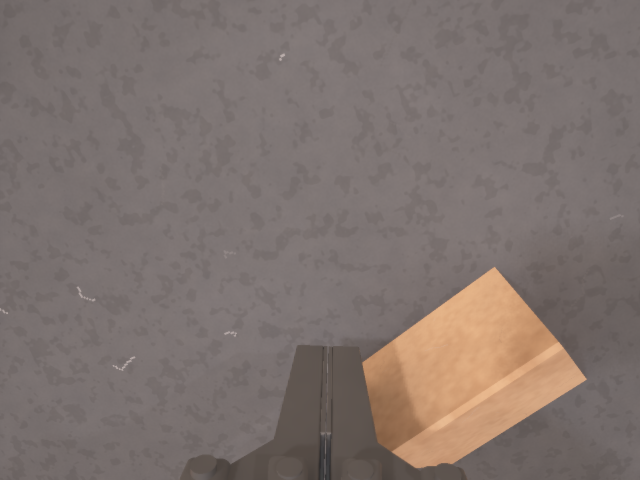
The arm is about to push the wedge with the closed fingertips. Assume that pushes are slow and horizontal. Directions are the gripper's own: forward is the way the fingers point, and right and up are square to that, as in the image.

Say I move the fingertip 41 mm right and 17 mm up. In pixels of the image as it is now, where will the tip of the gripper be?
(488, 320)

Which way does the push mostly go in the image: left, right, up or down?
right

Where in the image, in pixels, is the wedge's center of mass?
(469, 383)

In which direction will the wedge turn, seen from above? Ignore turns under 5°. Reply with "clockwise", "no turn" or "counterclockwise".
clockwise

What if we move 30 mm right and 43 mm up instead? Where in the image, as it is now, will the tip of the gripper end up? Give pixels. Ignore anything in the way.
(454, 223)

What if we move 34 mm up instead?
(330, 253)

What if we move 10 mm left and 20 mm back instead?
(282, 420)
